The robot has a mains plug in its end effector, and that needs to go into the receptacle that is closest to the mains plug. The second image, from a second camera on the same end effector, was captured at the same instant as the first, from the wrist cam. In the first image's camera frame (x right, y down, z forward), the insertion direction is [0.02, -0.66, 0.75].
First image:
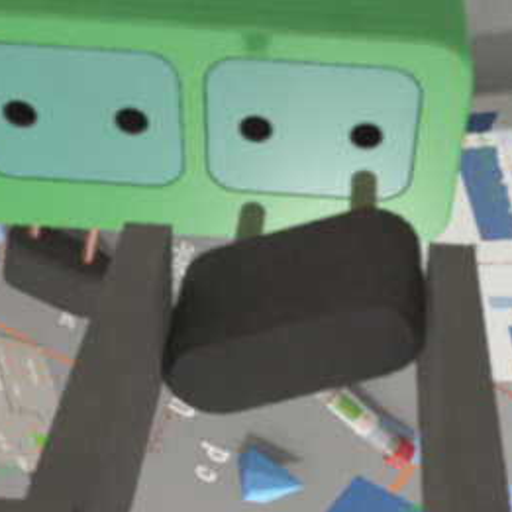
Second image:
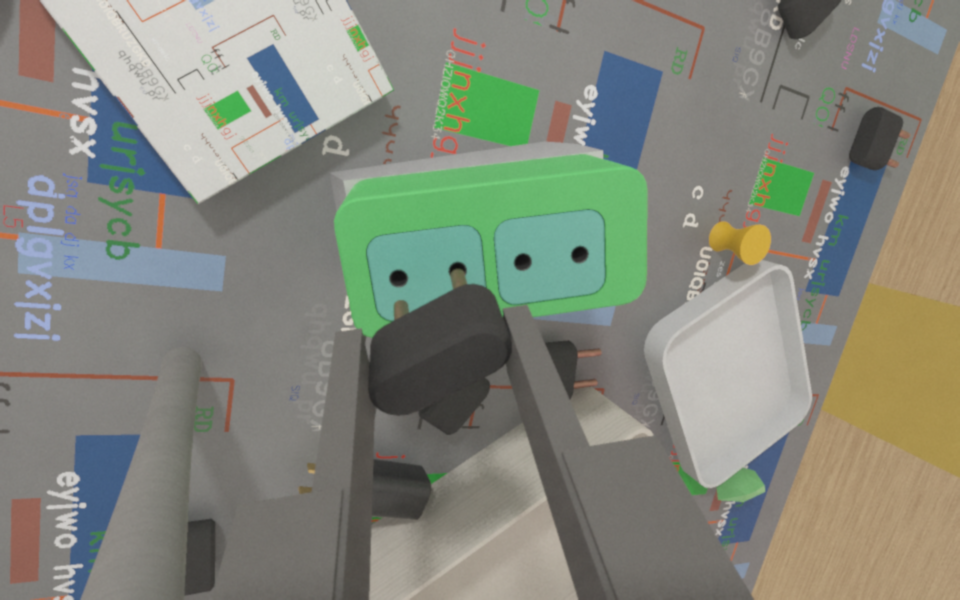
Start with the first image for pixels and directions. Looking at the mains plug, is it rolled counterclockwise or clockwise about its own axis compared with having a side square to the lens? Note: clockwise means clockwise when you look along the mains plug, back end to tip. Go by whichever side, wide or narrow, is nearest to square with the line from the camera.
Counterclockwise
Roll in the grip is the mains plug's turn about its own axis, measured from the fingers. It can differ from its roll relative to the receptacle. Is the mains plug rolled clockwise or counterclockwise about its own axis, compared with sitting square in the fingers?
Counterclockwise
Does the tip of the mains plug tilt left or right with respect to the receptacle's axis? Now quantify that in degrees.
Right, 0.7 deg
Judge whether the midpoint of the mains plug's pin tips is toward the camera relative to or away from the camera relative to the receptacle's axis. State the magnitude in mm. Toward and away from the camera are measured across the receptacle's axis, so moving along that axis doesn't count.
Away, 0.2 mm
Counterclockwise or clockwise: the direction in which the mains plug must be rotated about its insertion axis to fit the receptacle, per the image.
clockwise
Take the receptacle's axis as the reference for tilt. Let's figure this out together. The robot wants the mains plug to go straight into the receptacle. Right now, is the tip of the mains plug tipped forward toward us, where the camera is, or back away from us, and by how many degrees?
Back away from us, 9.6 degrees.
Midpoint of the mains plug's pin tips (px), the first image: (308, 195)
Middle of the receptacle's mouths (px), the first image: (311, 132)
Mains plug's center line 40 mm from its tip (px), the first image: (291, 356)
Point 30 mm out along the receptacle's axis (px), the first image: (301, 254)
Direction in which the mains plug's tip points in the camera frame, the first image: [0.02, -0.52, 0.85]
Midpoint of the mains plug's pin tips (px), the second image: (429, 290)
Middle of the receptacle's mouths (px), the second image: (428, 274)
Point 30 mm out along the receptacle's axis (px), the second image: (432, 307)
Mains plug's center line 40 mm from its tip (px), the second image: (440, 372)
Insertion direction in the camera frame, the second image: [-0.12, -0.34, 0.93]
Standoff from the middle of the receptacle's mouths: 16.1 mm
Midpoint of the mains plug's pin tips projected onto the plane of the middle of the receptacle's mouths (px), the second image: (427, 274)
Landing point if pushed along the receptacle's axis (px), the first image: (313, 133)
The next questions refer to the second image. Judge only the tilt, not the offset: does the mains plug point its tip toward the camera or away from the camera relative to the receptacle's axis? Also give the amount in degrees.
Toward, 9.6 deg
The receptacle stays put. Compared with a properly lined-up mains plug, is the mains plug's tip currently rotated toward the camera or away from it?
The tip is rotated 9.6° toward the camera.
